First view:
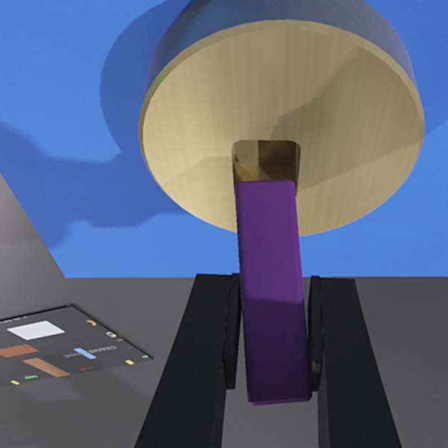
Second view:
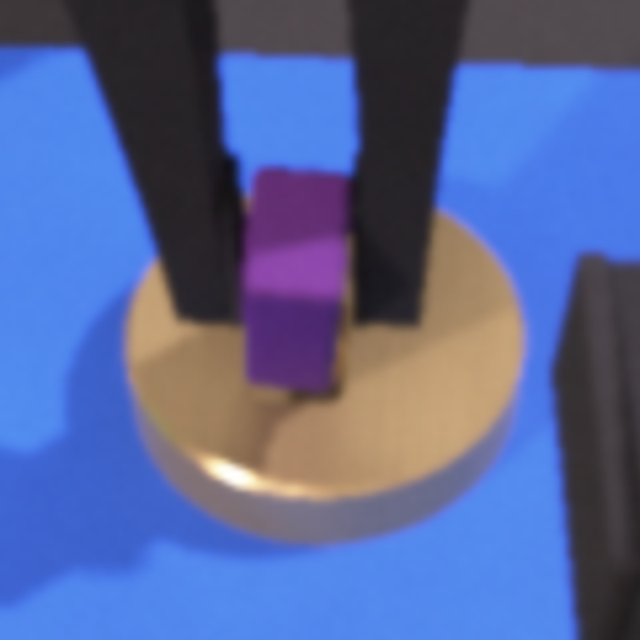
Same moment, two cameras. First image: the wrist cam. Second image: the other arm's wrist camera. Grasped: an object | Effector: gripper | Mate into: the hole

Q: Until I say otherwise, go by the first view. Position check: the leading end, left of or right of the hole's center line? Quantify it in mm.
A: 0 mm
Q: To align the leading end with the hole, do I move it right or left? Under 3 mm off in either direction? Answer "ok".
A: ok
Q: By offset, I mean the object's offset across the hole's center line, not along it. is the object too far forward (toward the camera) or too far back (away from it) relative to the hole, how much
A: too far back, 1 mm
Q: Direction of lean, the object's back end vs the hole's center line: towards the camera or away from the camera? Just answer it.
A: away
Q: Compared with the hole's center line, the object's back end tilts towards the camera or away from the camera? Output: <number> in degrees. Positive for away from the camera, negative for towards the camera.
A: 21
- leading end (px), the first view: (263, 193)
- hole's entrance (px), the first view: (265, 173)
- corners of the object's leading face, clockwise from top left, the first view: (237, 181), (290, 178), (286, 204), (239, 206)
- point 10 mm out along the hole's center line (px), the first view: (266, 211)
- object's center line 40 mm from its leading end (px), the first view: (278, 397)
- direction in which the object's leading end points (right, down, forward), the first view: [-0.08, -0.98, 0.17]
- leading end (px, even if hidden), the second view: (293, 333)
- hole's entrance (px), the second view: (298, 349)
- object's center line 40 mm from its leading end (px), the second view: (297, 232)
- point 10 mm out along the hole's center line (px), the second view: (296, 302)
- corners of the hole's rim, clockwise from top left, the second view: (254, 295), (351, 300), (343, 405), (242, 399)
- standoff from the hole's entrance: 5 mm
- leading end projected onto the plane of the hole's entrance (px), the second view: (293, 354)
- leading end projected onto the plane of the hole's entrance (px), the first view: (263, 176)
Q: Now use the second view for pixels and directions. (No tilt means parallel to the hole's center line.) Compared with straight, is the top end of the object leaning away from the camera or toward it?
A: Toward
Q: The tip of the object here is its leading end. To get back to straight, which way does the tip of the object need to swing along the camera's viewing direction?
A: Toward the camera
